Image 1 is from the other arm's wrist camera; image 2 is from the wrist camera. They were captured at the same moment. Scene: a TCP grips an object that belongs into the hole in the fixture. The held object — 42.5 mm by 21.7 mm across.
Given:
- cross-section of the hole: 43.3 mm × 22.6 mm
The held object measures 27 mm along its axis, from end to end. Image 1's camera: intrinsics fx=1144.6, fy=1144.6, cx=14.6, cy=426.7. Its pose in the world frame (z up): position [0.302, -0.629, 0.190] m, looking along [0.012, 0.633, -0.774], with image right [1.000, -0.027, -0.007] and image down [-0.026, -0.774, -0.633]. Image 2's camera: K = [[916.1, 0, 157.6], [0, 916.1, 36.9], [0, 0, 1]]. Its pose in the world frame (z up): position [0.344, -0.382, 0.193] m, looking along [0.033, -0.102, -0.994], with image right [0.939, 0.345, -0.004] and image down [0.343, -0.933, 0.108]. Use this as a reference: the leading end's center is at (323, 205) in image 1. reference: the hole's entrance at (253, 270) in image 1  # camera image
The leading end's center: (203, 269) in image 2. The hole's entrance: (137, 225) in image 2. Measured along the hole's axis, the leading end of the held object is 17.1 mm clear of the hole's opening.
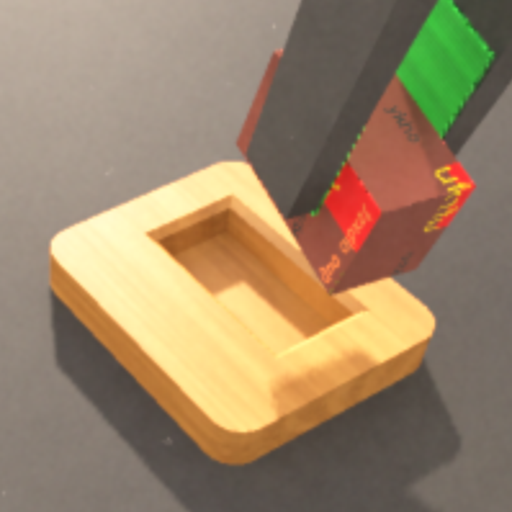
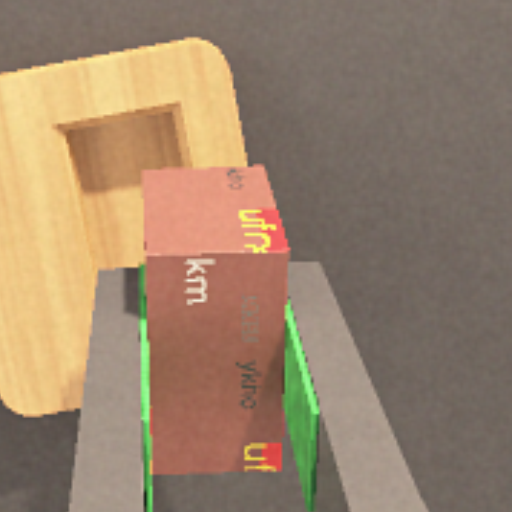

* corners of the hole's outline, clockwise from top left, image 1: (155, 235), (231, 201), (357, 308), (278, 349)
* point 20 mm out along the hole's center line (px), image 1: (267, 201)
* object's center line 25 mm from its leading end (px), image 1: (367, 125)
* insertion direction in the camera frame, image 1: [0.01, 0.63, 0.77]
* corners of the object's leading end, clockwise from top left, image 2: (142, 169), (263, 165), (259, 360), (147, 365)
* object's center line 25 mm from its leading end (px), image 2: (215, 357)
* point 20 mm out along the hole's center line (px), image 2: (135, 259)
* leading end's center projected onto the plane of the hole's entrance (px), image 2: (199, 239)
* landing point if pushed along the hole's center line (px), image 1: (308, 264)

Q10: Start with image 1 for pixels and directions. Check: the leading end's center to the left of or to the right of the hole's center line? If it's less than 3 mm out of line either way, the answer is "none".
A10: right

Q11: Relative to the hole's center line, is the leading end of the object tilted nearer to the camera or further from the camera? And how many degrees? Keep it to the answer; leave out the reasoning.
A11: further, 9°

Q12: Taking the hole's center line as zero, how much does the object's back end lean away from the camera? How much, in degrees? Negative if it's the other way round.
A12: -9

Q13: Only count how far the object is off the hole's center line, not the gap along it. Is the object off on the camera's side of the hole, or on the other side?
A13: the other side

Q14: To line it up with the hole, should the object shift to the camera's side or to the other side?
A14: the camera's side

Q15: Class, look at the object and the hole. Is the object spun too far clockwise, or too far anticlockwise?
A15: clockwise

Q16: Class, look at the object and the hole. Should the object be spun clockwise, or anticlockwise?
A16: anticlockwise

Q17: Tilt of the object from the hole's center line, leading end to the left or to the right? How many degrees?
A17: left, 10°

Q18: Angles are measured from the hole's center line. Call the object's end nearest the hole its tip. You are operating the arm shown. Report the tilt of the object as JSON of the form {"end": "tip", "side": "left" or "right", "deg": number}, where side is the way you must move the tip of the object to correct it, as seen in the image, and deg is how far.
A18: {"end": "tip", "side": "right", "deg": 10}
